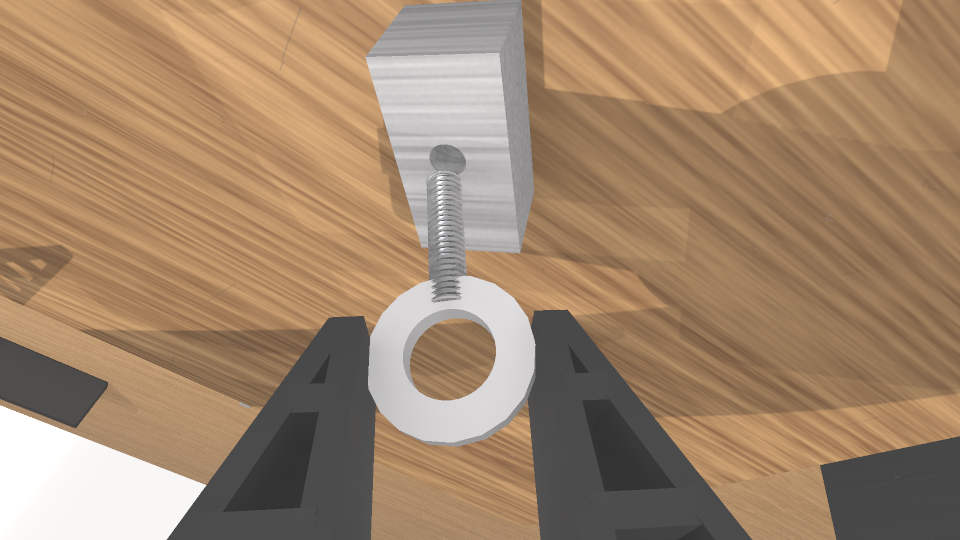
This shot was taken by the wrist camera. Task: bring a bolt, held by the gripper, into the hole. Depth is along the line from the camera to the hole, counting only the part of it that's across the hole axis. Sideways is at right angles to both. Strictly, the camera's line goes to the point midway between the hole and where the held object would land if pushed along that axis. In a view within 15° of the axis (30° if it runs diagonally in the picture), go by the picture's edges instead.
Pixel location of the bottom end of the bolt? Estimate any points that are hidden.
(443, 180)
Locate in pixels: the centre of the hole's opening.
(447, 160)
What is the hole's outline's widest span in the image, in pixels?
38 px
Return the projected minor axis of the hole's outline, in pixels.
29 px
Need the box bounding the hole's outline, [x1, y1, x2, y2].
[429, 144, 466, 175]
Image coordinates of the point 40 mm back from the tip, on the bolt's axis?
(454, 423)
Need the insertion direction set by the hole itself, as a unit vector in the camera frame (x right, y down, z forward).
[0.21, -0.73, 0.65]
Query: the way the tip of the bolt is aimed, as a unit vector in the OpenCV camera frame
[-0.07, -0.88, 0.47]
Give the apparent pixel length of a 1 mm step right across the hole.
6.0
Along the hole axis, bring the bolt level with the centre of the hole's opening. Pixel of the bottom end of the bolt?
(448, 169)
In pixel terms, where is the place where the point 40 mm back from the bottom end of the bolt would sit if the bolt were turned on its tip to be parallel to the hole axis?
(357, 390)
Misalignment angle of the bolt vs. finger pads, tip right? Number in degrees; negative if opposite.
-1
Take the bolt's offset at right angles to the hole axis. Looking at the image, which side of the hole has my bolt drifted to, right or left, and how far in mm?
Right, 0.7 mm
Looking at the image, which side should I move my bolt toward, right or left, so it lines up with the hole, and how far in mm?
Left, 0.7 mm
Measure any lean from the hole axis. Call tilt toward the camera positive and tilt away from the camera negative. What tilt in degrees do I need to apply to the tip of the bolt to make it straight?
-8°
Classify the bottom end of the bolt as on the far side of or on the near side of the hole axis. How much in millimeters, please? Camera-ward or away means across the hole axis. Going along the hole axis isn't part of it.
Far side, 1.8 mm
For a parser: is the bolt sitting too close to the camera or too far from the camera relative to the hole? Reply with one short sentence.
It is too far from the camera.
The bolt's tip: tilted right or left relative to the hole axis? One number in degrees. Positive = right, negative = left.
-20
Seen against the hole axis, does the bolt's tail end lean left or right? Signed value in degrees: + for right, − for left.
20
